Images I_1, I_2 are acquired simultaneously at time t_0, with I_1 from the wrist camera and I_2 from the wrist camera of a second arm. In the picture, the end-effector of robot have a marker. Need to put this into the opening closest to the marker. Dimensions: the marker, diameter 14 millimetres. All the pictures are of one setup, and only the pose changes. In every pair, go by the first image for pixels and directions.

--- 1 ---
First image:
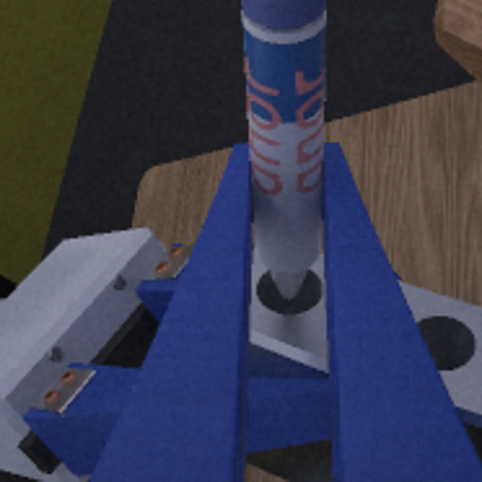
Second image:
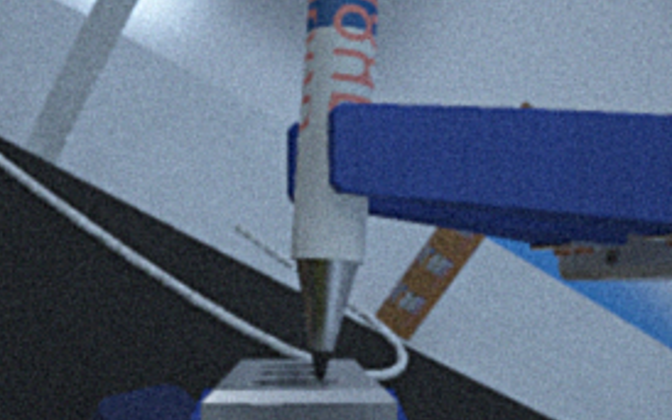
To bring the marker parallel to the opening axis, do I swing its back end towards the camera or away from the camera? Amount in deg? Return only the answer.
Away, 5 degrees
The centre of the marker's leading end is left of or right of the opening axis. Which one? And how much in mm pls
Left, 0.1 mm
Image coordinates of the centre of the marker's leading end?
(289, 304)
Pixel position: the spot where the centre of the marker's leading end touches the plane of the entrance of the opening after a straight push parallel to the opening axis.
(289, 305)

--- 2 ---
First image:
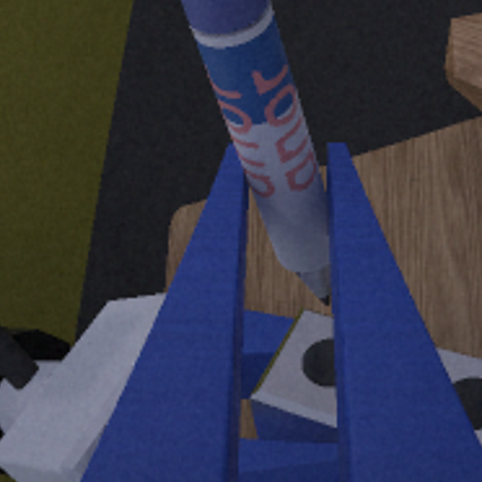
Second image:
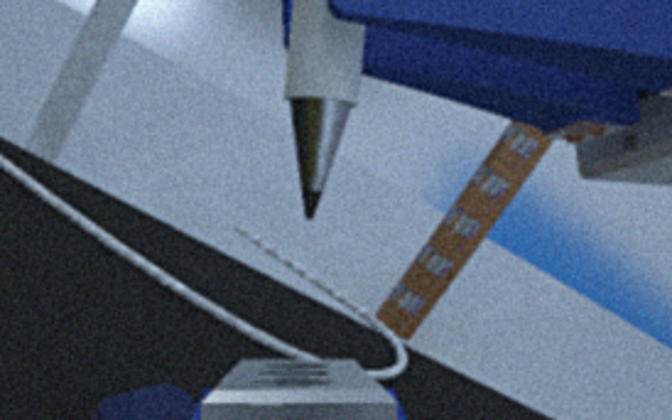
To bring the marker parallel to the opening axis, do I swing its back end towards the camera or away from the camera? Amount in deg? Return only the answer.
Away, 2 degrees
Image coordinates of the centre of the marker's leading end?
(327, 303)
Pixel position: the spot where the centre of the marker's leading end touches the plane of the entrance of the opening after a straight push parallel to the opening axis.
(331, 371)

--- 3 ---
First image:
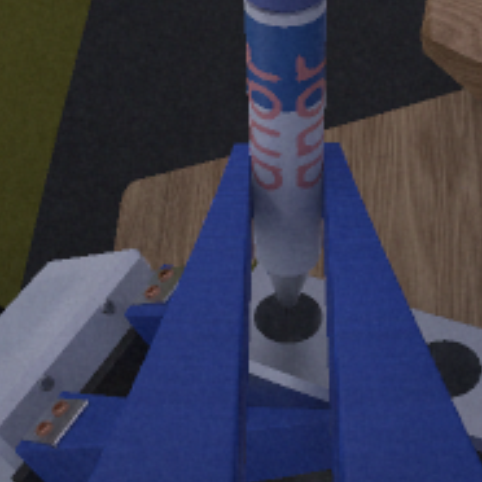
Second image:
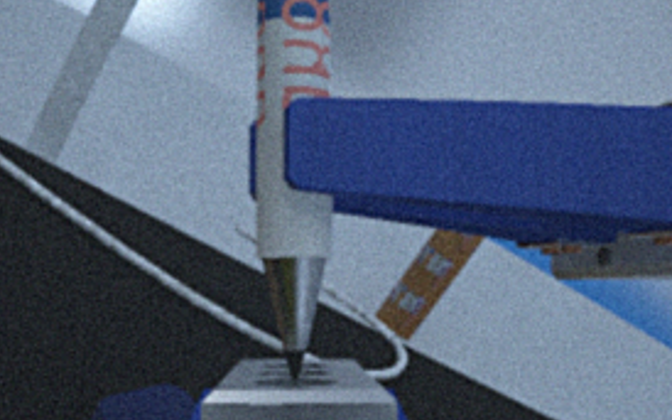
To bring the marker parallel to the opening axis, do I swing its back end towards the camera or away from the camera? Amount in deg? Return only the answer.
0 degrees
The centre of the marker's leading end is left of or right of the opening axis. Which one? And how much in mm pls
0.0 mm
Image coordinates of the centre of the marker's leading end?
(288, 315)
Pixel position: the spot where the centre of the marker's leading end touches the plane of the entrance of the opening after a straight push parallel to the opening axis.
(288, 316)

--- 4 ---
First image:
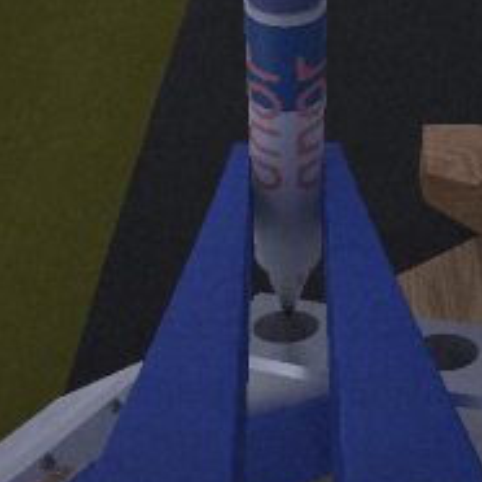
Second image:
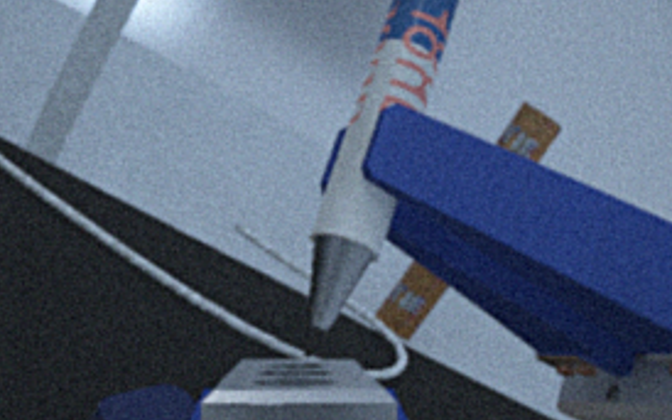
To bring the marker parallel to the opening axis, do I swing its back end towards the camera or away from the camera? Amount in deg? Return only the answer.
Away, 23 degrees
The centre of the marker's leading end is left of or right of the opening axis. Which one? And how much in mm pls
Right, 0.7 mm
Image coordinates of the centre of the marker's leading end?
(288, 315)
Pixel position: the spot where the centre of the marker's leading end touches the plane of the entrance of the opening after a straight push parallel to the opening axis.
(289, 332)
